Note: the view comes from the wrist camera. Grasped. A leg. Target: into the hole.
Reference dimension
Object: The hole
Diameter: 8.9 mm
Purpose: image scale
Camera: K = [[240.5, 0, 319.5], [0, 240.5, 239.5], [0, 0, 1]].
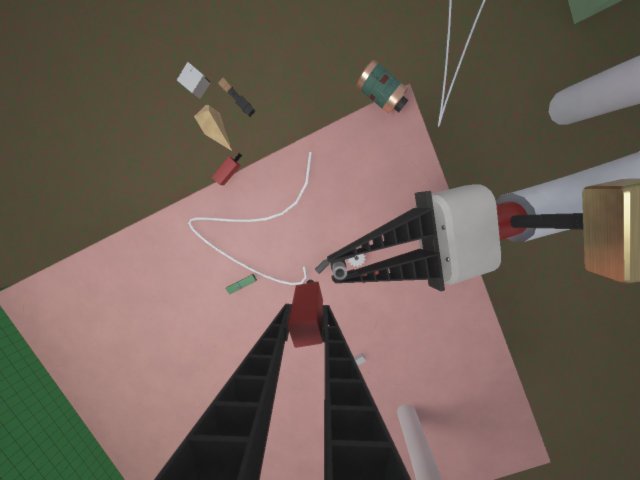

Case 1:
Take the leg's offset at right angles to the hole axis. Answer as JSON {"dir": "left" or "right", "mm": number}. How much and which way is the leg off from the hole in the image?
{"dir": "left", "mm": 28}
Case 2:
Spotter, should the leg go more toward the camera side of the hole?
Yes
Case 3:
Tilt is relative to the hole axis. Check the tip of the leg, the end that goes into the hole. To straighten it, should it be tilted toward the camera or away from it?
Away from it
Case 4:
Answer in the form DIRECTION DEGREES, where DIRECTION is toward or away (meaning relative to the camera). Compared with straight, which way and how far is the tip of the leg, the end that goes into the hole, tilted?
toward 10.3
